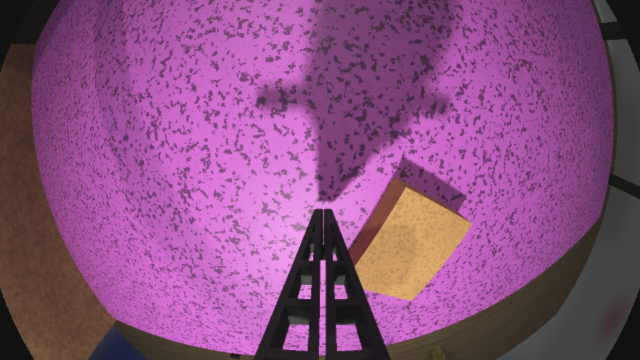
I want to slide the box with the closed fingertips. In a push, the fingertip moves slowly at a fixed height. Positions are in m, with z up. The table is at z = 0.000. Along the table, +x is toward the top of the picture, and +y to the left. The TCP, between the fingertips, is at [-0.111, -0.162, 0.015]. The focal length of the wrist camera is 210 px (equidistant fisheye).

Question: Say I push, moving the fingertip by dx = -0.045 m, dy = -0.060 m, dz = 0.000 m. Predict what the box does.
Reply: It slides, and turns counterclockwise by about 30° (seen from above).

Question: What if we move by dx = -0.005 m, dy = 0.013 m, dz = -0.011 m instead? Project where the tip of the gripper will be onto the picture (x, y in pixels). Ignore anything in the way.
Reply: [305, 213]

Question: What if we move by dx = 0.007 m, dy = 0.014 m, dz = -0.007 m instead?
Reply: [302, 201]

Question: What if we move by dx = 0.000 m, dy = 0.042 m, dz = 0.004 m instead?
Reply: [259, 216]

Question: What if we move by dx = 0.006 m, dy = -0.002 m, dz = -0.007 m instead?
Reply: [326, 203]
